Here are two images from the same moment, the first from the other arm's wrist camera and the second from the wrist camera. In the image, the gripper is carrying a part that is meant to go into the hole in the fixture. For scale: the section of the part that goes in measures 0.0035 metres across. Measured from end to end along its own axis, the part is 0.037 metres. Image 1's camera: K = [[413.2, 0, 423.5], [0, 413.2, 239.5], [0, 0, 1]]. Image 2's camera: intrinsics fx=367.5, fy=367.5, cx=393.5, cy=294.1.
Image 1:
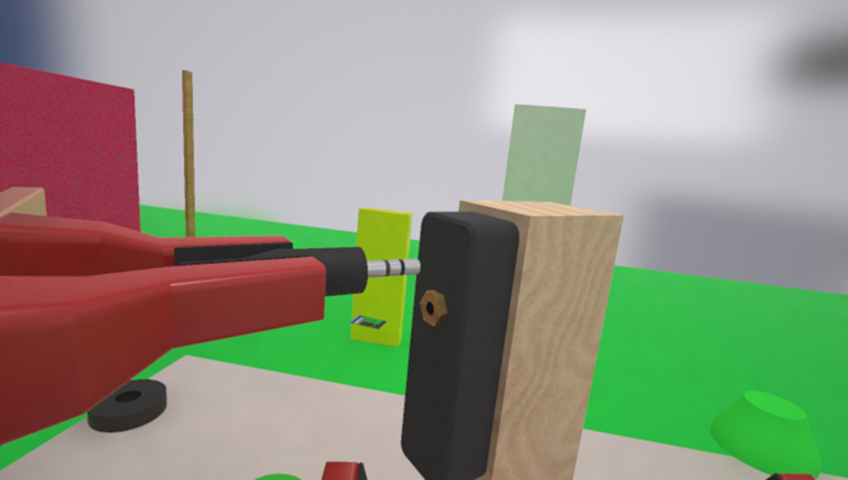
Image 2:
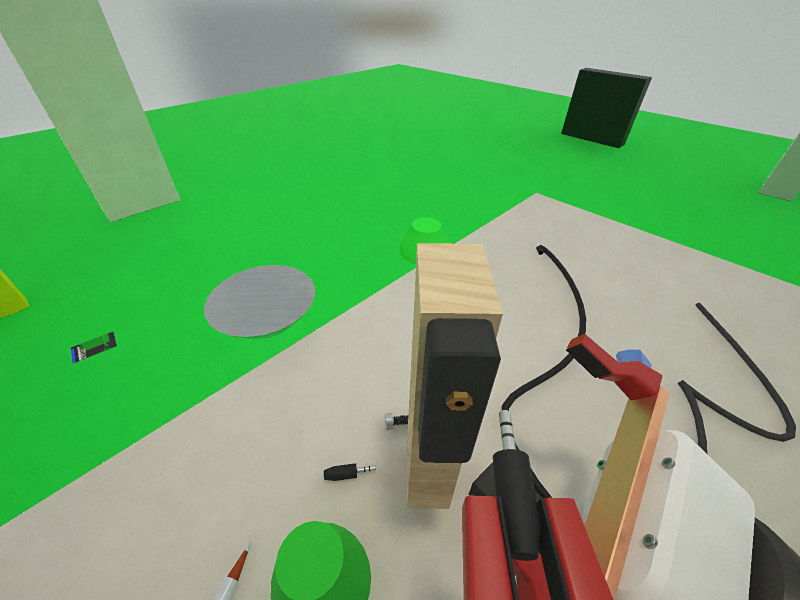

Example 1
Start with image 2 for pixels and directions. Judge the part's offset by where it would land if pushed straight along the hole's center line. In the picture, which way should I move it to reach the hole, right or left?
left
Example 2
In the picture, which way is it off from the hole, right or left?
right
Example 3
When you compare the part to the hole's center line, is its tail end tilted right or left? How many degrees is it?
5 deg left
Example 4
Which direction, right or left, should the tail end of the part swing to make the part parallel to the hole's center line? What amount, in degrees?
5 deg right
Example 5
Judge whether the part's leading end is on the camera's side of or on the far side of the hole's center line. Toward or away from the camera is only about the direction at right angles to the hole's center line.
Camera's side
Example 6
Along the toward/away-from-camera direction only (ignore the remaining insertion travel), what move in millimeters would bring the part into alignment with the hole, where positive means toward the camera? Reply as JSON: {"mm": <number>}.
{"mm": -12.6}
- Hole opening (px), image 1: [430, 308]
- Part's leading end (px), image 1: [418, 266]
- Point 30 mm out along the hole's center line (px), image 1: [322, 326]
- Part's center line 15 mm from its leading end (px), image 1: [354, 270]
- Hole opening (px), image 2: [459, 403]
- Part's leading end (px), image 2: [504, 412]
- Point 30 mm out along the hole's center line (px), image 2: [471, 492]
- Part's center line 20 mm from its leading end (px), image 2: [513, 479]
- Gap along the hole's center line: 12.5 mm
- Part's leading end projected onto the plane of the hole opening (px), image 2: [496, 378]
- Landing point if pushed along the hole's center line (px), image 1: [461, 262]
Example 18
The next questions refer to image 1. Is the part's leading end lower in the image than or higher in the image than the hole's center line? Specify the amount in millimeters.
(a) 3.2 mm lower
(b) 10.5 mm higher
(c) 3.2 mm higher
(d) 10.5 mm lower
b
